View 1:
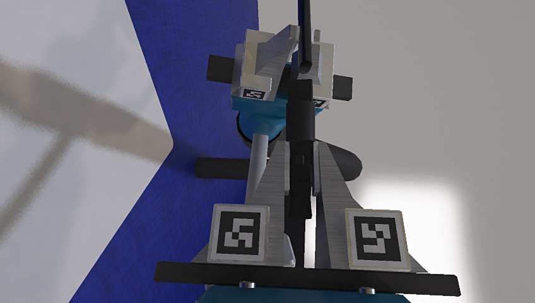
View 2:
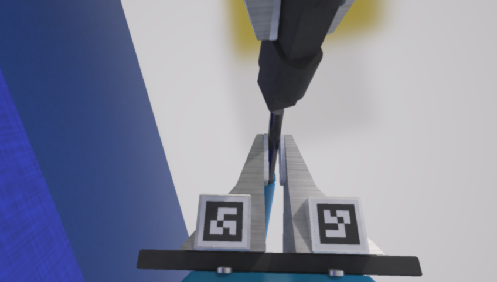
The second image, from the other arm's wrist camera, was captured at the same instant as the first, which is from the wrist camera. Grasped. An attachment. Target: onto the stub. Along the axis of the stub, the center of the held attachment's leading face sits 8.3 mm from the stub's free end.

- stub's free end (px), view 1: (305, 67)
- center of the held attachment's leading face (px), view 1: (301, 85)
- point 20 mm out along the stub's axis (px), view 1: (305, 106)
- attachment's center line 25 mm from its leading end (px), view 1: (300, 143)
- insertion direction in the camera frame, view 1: [0.04, -0.91, 0.41]
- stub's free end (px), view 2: (277, 107)
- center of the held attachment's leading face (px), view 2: (276, 93)
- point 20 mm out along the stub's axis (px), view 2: (283, 60)
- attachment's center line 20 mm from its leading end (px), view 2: (288, 51)
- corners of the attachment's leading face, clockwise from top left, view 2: (256, 81), (282, 75), (296, 105), (269, 112)
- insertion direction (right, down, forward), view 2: [0.00, 0.64, 0.77]
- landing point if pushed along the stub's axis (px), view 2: (274, 110)
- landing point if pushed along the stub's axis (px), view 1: (300, 69)
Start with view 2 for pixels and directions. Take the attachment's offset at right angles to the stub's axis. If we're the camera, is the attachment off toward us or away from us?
toward us
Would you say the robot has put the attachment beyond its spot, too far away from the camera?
No
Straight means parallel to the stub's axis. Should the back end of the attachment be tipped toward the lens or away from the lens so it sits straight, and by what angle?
Away from the lens, 16°
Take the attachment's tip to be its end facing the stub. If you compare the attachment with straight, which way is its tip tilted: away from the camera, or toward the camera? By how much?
Away from the camera, 16 degrees
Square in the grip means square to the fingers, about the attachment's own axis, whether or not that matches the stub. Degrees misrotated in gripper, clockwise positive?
-9°
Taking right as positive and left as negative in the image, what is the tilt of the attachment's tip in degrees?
-6°
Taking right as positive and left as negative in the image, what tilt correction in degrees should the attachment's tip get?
6°
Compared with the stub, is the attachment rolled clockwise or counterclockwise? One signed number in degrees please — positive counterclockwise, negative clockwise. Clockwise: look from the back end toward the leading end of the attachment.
+20
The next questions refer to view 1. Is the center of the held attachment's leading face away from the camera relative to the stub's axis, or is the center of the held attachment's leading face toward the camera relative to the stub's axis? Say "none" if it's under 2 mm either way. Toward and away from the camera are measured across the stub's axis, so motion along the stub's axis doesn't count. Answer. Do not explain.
none
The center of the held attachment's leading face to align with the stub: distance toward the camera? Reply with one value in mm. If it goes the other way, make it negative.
+1.5
